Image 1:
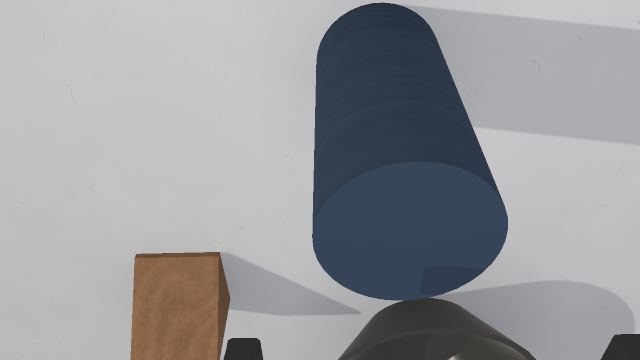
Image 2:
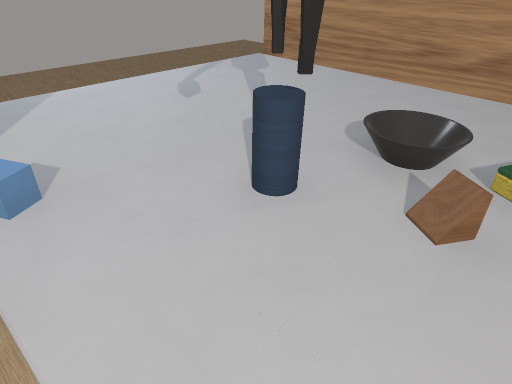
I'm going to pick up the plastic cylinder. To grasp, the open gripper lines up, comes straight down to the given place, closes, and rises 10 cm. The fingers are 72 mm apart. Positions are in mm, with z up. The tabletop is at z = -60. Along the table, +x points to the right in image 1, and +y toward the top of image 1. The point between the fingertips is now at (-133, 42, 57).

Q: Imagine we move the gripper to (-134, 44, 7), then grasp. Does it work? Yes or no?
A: Yes

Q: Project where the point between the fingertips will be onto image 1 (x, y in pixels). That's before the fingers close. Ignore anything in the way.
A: (402, 190)

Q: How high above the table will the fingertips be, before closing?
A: 67 mm
